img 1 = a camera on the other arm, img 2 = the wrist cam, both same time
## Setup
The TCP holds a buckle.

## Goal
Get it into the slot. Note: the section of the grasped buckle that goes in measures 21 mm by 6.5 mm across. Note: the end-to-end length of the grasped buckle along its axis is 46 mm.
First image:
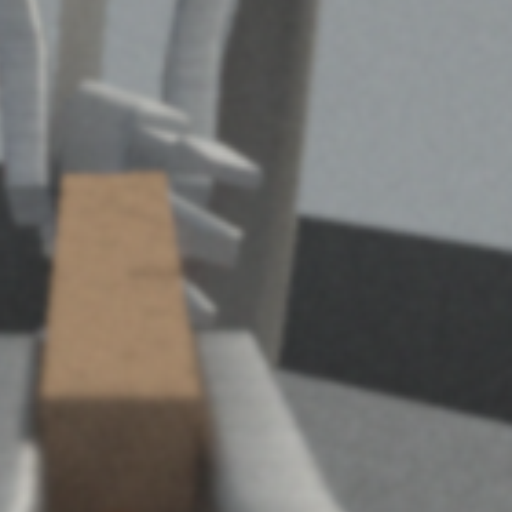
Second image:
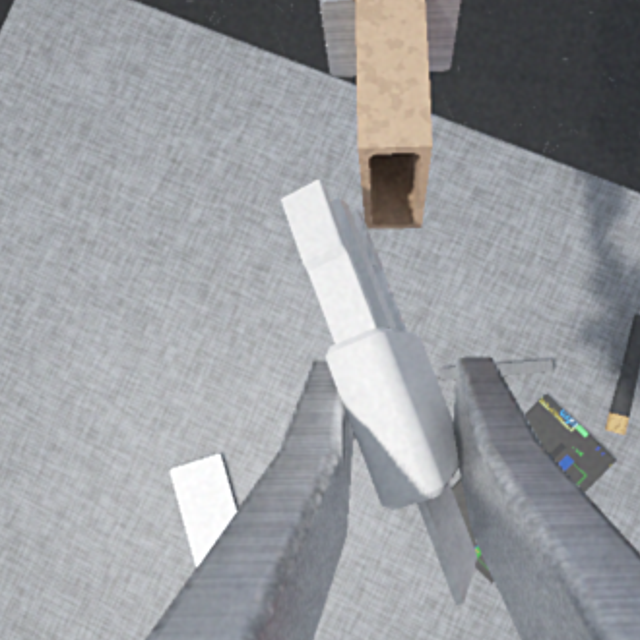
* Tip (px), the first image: (213, 246)
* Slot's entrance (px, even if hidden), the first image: (114, 280)
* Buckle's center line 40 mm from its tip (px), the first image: (97, 174)
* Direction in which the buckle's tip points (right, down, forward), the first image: [0.32, 0.35, -0.88]
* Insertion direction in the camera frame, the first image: [-0.02, 0.49, -0.87]
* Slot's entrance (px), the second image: (394, 193)
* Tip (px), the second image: (324, 206)
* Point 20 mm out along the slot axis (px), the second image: (397, 308)
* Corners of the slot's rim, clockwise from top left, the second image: (368, 153), (421, 152), (414, 224), (372, 225)
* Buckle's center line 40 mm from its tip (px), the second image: (415, 442)
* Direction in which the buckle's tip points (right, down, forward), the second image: [-0.36, -0.93, 0.09]
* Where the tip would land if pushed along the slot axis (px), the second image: (324, 187)
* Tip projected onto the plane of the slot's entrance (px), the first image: (216, 259)
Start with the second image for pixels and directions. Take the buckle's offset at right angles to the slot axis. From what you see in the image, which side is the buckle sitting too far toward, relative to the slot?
The left
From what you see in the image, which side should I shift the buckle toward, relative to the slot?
The right
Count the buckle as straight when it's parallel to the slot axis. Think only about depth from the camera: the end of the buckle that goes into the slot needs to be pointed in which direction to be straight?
Away from the camera
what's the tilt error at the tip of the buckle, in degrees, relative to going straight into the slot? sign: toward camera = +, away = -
+7°
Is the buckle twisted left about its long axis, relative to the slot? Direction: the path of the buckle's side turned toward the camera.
Yes
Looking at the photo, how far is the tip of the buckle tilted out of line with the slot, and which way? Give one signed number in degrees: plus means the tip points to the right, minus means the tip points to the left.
-20°
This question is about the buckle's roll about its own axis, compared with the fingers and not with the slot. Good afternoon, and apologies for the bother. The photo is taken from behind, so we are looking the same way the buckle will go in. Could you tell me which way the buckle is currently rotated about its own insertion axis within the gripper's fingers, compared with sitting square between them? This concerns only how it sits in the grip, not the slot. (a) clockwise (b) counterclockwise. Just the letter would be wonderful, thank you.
b
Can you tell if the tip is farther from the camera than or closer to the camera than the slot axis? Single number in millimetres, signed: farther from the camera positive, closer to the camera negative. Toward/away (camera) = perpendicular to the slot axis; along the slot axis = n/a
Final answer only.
-2.0
